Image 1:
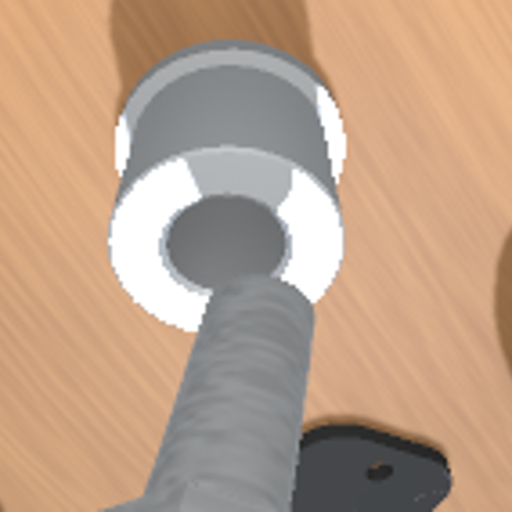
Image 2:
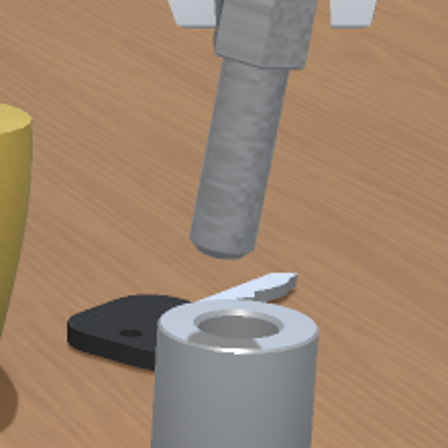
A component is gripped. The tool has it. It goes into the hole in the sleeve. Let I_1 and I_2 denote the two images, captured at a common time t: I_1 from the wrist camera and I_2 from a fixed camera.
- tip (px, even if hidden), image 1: (261, 308)
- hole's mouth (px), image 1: (225, 249)
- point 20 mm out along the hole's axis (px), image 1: (220, 374)
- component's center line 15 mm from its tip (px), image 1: (237, 415)
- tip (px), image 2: (220, 251)
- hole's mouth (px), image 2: (238, 323)
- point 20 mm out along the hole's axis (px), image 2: (247, 190)
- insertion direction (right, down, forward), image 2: [-0.07, 0.98, 0.20]
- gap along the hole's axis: 10.7 mm
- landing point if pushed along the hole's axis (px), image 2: (215, 322)
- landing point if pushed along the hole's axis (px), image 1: (259, 247)
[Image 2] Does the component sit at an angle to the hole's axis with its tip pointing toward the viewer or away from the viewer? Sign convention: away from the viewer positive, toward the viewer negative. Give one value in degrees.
1
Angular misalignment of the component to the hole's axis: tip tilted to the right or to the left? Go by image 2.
left
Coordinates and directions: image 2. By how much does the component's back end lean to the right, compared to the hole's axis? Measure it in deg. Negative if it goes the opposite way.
7
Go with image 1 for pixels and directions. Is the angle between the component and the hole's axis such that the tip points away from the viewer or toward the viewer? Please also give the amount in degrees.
0°
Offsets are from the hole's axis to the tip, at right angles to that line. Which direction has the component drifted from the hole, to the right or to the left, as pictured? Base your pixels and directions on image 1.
It has drifted to the right.
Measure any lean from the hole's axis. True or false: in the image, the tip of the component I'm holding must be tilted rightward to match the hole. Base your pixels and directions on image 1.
False
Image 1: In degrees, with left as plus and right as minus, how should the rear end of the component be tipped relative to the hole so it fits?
-7°
